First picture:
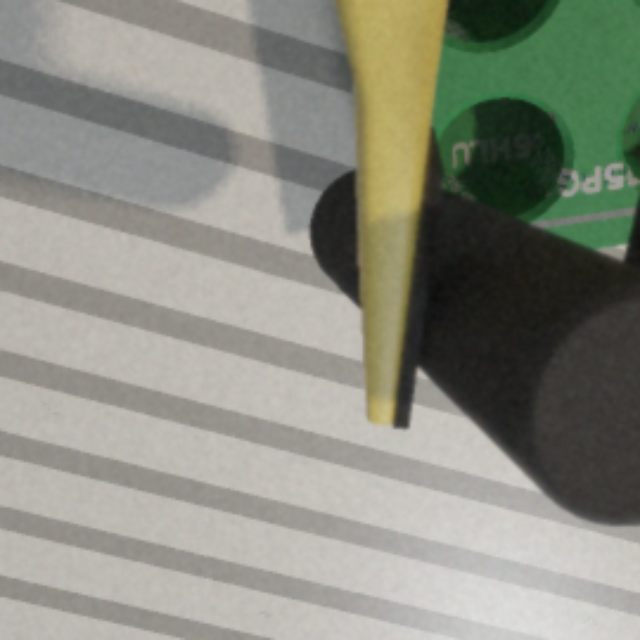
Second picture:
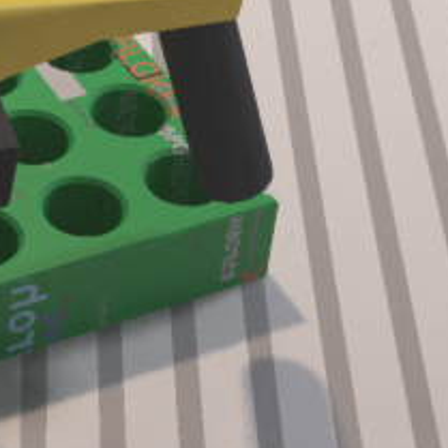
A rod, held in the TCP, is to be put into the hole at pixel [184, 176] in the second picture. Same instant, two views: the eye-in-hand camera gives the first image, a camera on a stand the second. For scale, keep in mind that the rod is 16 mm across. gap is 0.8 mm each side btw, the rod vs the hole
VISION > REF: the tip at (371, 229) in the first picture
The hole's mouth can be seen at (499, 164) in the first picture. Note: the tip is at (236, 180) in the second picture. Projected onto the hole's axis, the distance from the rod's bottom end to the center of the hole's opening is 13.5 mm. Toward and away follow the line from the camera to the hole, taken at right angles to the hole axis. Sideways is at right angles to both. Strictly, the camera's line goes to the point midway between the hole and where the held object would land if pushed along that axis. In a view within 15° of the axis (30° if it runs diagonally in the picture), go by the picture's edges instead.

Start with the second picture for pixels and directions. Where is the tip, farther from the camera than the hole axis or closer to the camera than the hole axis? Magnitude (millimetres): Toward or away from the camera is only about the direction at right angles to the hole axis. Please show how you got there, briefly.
The second picture: tip at (236, 180), hole at (184, 176)
The first picture: tip at (371, 229), hole at (499, 164)
Let g be the gap along the axis, d the offset away from the second picture's camera, and s the offset to the right in the second picture
s ≈ 11.2 mm
In the second picture it looks 0.8 mm out along the axis: 0.77 g + 0.64 d - 0.01 s = 0.8
In the first picture it looks -17.5 mm across the axis (right is positive): 0.56 d - 0.83 s = -17.5
Solving: g = 13.4 mm, d = -14.6 mm
Final answer: Closer, 14.6 mm
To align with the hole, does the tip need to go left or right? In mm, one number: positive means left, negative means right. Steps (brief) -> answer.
Tip at (236, 180), hole at (184, 176)
Gap along the axis ≈ 13.5 mm
Pushed straight in, it lands at (229, 228)
Its miss has a component of 51.9 px right
Scale that way ≈ 4.65 px/mm
Offset = 51.9 / 4.65 = 11.2 mm
Final answer: 11.2
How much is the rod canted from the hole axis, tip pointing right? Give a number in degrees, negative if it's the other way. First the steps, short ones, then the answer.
Tip at (236, 180)
30 mm back along its center line: (207, 68)
If it were straight, that would be at (254, 67)
The difference has a component of 45.9 px left
At about 5.0 px/mm, that's 45.9 / 5.0 = 9.2 mm
Its back end leans asin(9.2 / 30) = 18° that way, so its tip points right
Final answer: 18
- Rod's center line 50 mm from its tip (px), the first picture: (501, 315)
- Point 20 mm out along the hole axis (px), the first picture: (530, 227)
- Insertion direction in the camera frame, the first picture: [-0.01, -0.50, 0.87]
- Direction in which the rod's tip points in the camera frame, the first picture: [-0.13, -0.23, 0.97]
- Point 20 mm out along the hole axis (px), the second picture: (194, 105)
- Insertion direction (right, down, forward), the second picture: [-0.04, 0.82, 0.57]
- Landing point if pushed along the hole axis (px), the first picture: (362, 187)
